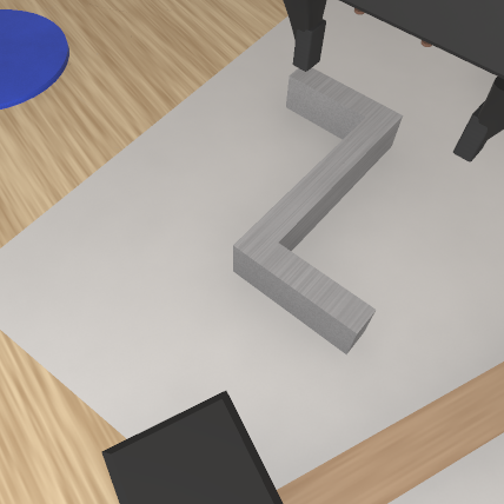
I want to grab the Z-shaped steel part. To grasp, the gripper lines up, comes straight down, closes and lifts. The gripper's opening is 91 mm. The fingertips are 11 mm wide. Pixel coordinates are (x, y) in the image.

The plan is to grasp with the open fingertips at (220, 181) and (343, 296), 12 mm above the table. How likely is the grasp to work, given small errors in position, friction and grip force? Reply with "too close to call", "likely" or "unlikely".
unlikely
